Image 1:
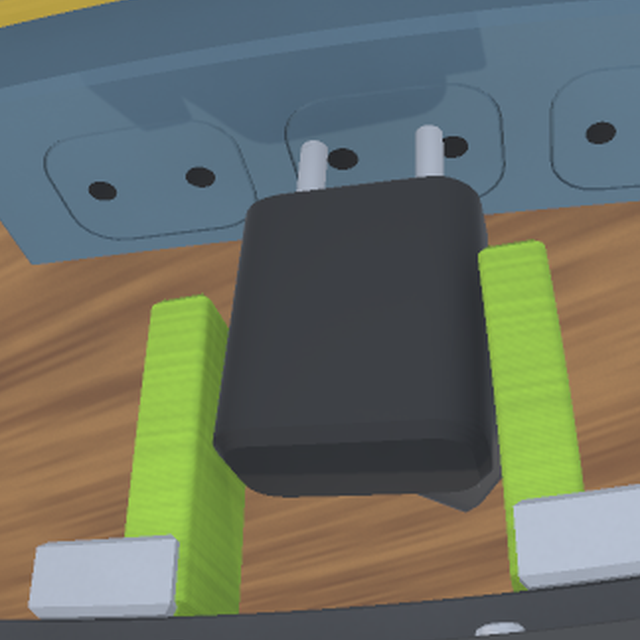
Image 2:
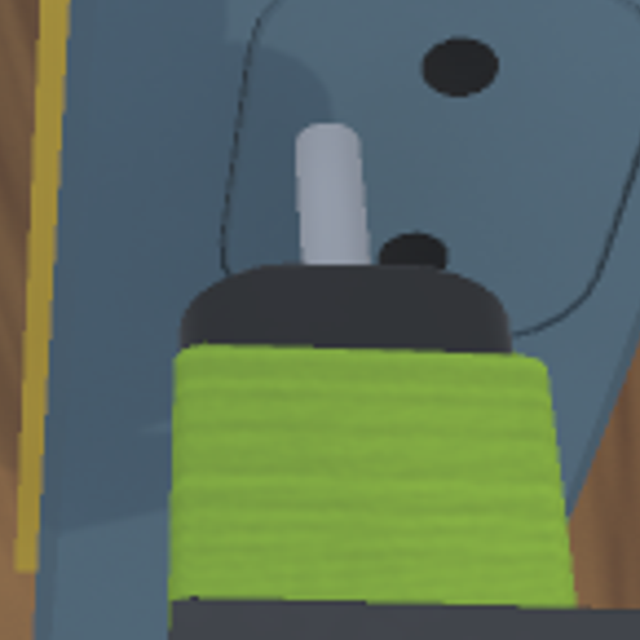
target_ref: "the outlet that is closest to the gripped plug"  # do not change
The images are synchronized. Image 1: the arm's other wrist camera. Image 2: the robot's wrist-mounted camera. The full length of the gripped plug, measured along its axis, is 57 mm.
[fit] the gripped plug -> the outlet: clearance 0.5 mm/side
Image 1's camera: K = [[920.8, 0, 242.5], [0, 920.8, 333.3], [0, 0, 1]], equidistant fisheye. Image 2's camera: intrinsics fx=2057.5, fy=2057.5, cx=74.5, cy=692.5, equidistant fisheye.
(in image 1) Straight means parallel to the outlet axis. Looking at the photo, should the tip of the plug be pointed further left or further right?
It should be pointed further left.
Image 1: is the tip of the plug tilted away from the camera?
no
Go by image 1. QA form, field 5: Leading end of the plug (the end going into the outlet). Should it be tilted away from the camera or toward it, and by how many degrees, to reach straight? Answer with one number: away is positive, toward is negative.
2°
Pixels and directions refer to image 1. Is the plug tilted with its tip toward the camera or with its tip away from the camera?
It's tilted 2° with its tip toward the camera.
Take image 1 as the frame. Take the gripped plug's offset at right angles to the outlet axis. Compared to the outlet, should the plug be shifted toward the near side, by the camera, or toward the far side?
Toward the far side, 7.9 mm.
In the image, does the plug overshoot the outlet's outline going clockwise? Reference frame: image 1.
No.
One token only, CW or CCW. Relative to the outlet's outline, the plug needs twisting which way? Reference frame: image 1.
CW
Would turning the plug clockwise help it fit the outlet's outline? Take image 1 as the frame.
Yes.
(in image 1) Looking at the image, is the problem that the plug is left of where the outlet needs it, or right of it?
It's left of it.
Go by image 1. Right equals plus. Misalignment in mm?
-4.2 mm
